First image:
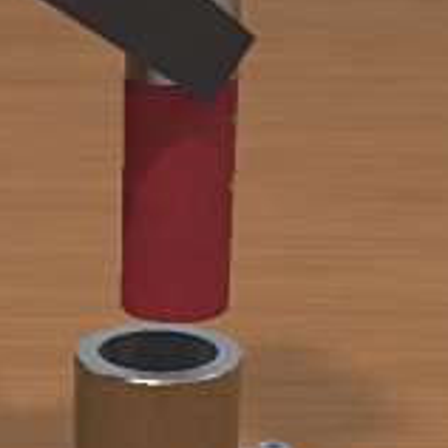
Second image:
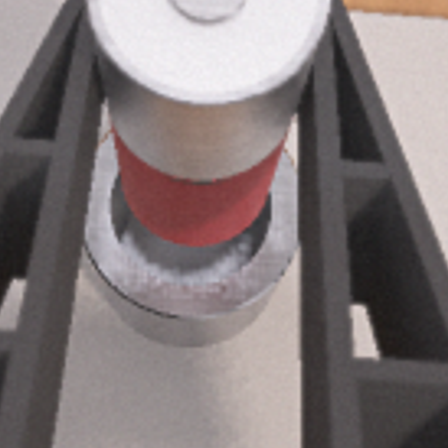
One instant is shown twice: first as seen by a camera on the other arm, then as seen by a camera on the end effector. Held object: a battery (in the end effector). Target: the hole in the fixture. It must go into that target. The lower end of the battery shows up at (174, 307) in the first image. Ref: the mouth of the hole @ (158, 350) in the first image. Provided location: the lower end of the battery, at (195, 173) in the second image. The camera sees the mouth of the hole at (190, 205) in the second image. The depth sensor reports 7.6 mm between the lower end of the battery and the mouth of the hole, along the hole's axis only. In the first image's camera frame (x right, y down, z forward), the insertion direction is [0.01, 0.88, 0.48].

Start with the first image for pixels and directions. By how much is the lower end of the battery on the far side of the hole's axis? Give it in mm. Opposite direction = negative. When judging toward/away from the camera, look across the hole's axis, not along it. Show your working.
Bottom at (174, 307), hole at (158, 350)
Gap along the axis ≈ 7.6 mm
Pushed straight in, it lands at (173, 349)
Its miss has a component of 1.0 px farther from the camera
Scale that way ≈ 2.03 px/mm
Offset = 1.0 / 2.03 = 0.5 mm
Answer: 0.5

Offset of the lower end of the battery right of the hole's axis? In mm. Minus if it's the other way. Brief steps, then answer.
Bottom at (174, 307), hole at (158, 350)
Gap along the axis ≈ 7.6 mm
Pushed straight in, it lands at (173, 349)
Its miss has a component of 14.9 px right
Scale that way ≈ 5.83 px/mm
Offset = 14.9 / 5.83 = 2.6 mm
Answer: 2.6

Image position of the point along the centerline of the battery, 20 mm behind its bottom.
(177, 190)

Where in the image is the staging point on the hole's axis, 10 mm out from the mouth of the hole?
(159, 294)

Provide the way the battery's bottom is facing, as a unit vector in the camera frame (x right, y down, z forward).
[0.01, 0.88, 0.48]

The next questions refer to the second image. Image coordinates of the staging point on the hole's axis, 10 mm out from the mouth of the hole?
(191, 189)

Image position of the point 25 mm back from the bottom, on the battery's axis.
(199, 122)

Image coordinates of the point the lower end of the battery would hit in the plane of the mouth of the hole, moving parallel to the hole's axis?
(194, 186)
